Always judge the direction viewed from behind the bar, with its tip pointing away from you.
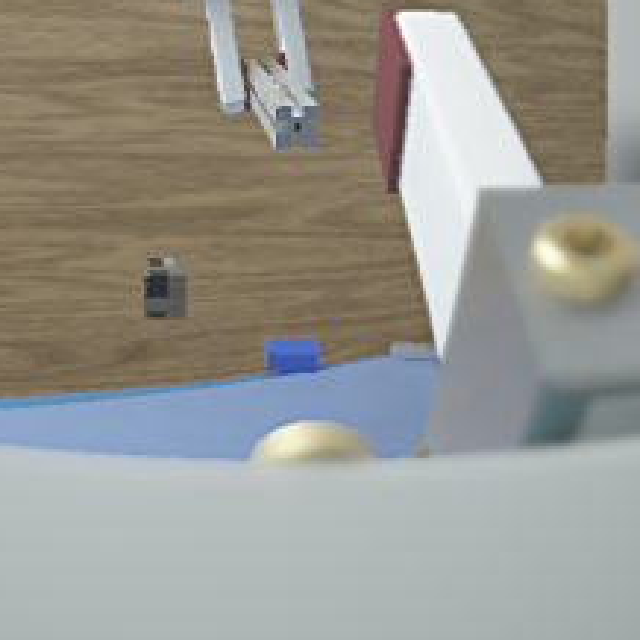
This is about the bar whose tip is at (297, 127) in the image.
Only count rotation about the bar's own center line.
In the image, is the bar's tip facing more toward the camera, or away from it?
Toward
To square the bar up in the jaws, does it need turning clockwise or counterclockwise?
Clockwise
